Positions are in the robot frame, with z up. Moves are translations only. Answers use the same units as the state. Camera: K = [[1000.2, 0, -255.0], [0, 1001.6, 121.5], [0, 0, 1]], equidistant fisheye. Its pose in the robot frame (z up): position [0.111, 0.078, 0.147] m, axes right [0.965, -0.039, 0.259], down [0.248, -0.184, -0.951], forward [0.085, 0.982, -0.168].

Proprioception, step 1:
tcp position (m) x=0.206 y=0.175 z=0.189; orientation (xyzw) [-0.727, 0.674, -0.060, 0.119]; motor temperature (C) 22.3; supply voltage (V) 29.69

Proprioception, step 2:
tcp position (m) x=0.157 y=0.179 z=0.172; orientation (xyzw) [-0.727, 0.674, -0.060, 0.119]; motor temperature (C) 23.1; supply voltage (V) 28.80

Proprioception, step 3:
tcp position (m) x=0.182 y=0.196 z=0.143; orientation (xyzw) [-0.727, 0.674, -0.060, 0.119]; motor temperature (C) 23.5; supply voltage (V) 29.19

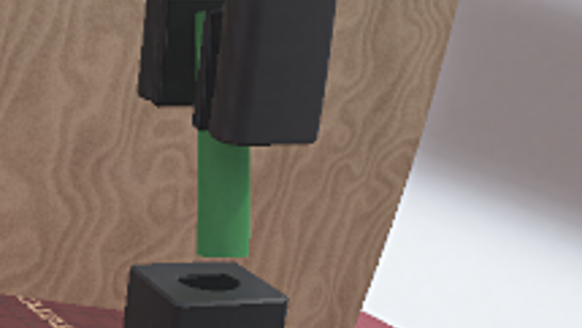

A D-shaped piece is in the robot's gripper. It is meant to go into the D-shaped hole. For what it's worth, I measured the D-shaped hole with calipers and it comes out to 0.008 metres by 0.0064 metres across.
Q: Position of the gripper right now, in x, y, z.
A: x=0.182 y=0.196 z=0.143
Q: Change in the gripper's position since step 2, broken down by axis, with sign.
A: x=0.025 y=0.017 z=-0.029
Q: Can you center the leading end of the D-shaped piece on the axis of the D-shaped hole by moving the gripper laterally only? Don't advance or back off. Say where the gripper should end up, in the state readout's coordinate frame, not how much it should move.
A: x=0.178 y=0.192 z=0.142
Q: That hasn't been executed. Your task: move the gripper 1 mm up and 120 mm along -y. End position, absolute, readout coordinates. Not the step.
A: x=0.182 y=0.076 z=0.144
